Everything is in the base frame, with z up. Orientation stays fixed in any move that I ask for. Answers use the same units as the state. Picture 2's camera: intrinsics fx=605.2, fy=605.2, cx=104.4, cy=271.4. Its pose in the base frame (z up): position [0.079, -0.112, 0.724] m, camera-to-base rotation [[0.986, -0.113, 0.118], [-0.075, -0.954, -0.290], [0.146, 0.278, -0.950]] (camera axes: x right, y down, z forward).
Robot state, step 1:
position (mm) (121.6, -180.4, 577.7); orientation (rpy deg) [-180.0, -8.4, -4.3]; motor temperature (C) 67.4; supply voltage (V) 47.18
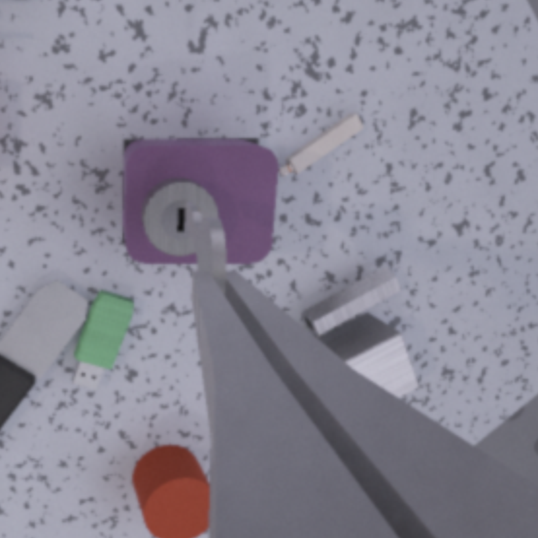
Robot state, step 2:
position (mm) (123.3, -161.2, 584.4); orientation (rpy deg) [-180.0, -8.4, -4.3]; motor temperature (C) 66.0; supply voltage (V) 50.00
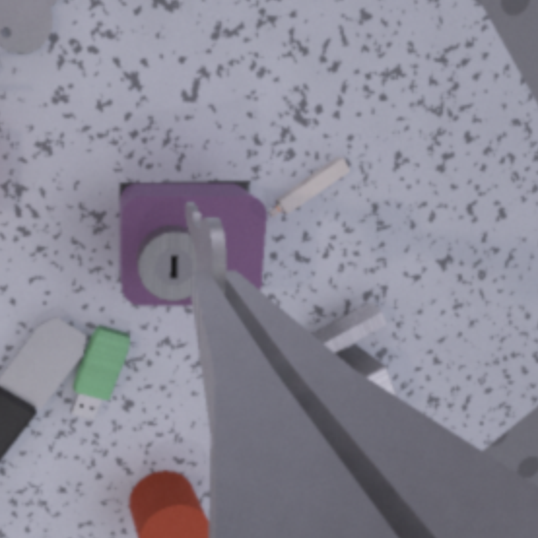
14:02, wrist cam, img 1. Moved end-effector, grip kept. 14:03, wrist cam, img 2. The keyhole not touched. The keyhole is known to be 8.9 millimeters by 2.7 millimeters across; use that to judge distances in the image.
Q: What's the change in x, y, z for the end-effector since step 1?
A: (1.7, 19.2, 6.7)
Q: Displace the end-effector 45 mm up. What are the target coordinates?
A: (123.3, -161.2, 629.4)
